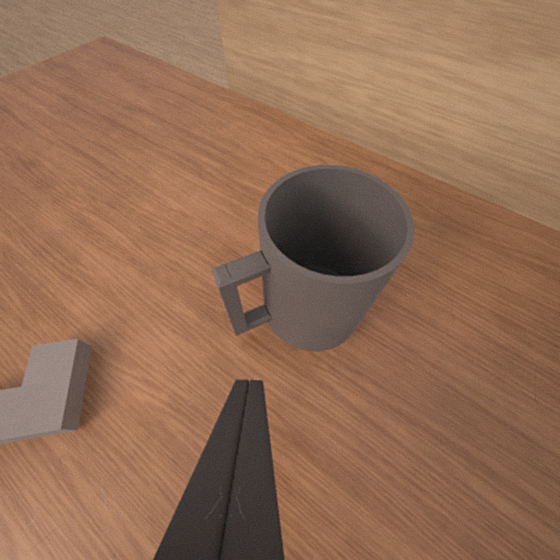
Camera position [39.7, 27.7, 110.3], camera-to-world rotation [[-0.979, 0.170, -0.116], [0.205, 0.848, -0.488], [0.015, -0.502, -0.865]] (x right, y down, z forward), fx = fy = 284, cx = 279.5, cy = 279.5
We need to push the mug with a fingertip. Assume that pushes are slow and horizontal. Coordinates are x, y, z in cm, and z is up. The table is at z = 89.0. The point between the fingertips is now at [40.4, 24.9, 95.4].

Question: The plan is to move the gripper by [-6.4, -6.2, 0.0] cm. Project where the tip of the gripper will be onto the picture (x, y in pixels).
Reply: [334, 262]

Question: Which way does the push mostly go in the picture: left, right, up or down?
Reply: up

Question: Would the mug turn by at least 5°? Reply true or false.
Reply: true

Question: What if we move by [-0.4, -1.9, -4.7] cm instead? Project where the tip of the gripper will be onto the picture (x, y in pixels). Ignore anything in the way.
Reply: [256, 368]

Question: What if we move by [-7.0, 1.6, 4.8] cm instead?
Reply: [440, 364]

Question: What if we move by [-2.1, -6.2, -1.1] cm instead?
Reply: [267, 282]

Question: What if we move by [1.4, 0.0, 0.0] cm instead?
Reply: [220, 391]
